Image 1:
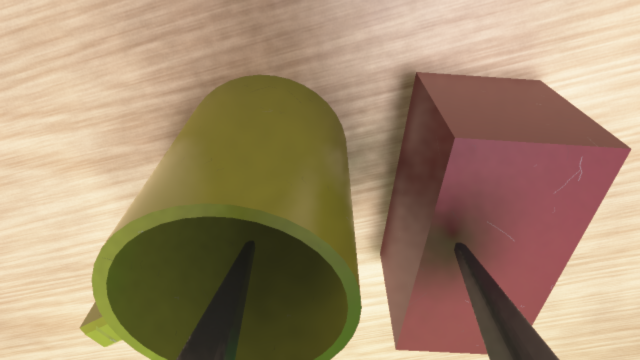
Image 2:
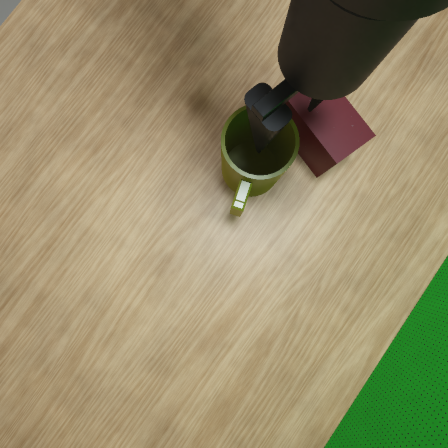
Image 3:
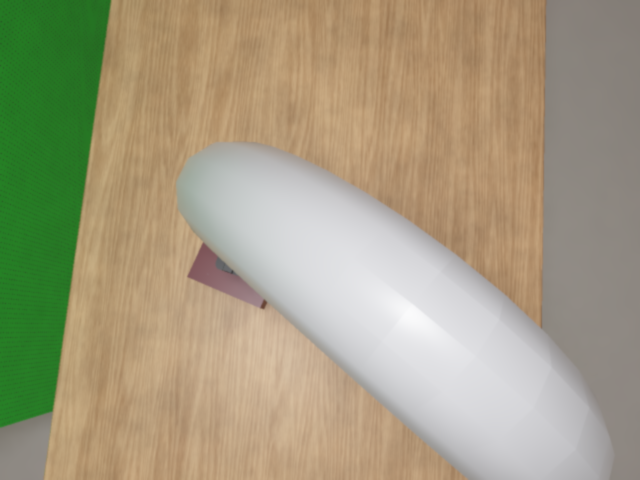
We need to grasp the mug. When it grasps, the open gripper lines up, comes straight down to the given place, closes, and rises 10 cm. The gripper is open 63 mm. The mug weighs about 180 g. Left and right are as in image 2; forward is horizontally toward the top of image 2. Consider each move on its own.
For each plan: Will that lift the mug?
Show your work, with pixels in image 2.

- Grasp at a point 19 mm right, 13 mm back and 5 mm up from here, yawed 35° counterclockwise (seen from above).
Open fingertips: [297, 172] and [313, 110]
Their height above the table: 62 mm
Way in: clear.
Between the pads: nothing. They close 6 mm to the side of it.
Answer: No

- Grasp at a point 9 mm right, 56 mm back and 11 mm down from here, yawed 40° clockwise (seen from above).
Open fingertips: [259, 188] and [322, 189]
Their height above the table: 47 mm
Way in: a finger hits the mug at [265, 178].
Answer: No

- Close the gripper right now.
Open fingertips: [259, 150] and [308, 110]
Their height above the table: 57 mm
Way in: clear.
The fingers overlap it by 26 mm from their tips.
Width at the pads: 3 mm
Once gripped, the pads press on it head-on.
Weight: about 180 g
Center of mass: [252, 164], 38 mm horizontally from the middle of where it's gripped
The pads can hold that.
Answer: Yes

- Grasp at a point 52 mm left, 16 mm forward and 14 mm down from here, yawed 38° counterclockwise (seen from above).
Open fingertips: [224, 150] and [237, 92]
Their height above the table: 43 mm
Way in: a finger hits the mug at [222, 134].
Answer: No
